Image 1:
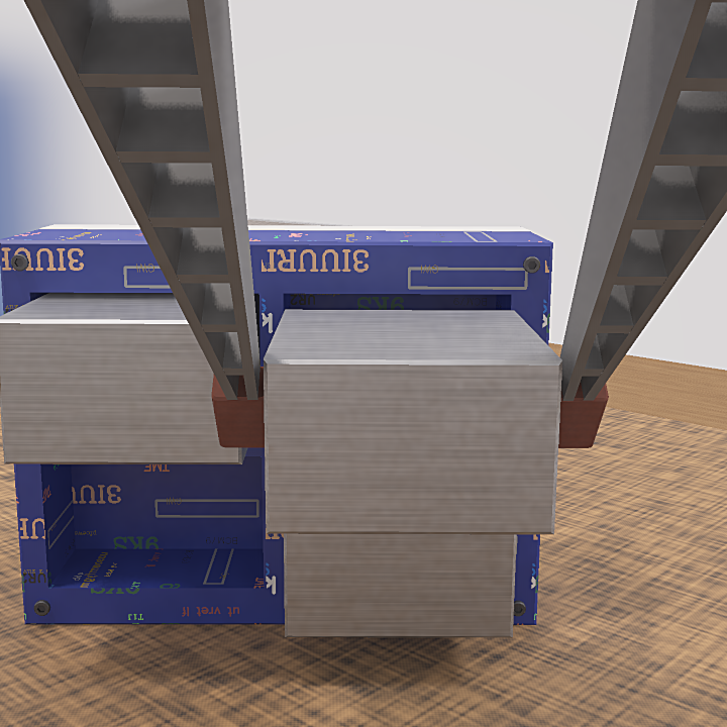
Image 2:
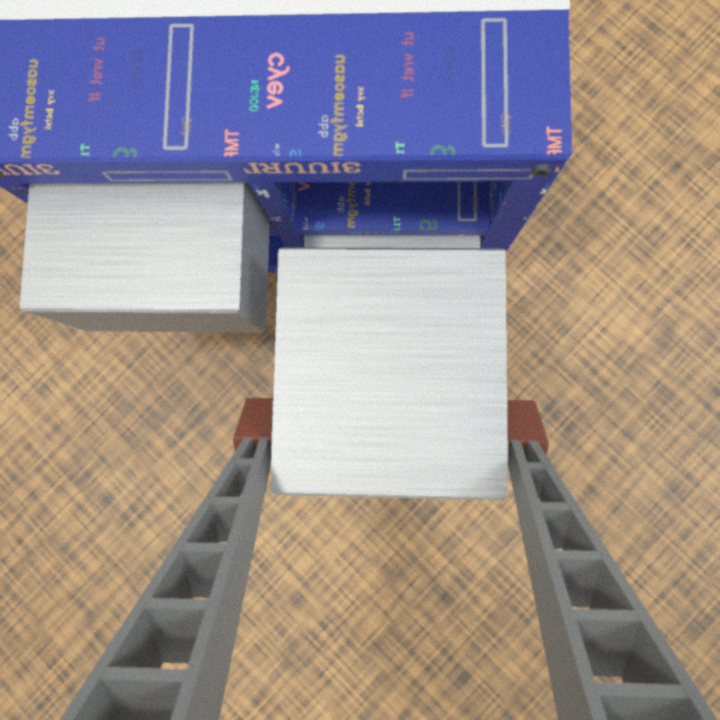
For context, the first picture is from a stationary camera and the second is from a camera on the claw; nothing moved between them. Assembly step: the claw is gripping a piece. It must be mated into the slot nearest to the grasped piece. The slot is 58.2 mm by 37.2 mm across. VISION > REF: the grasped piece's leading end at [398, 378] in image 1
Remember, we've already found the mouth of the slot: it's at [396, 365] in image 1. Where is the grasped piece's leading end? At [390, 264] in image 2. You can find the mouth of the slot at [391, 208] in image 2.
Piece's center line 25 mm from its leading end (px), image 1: [403, 403]
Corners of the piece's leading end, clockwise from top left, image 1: [288, 312], [510, 313], [506, 442], [289, 442]
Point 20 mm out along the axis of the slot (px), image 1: [400, 382]
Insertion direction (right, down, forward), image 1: [-0.01, -0.21, 0.98]
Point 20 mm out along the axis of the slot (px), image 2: [391, 280]
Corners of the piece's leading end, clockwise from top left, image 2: [282, 247], [501, 248], [482, 279], [300, 278]
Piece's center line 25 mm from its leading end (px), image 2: [389, 357]
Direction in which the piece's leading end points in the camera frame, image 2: [0.02, -0.99, 0.12]
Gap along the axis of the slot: 15.8 mm
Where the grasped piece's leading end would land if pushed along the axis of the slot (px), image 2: [391, 207]
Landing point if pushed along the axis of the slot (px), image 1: [396, 364]
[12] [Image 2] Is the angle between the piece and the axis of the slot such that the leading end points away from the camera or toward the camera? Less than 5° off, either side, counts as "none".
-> none
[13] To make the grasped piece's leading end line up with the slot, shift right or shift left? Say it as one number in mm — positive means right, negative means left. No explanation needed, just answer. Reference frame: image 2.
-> 0.1
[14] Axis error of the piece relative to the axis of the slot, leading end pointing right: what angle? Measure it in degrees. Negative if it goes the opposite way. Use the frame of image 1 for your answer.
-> 0.1
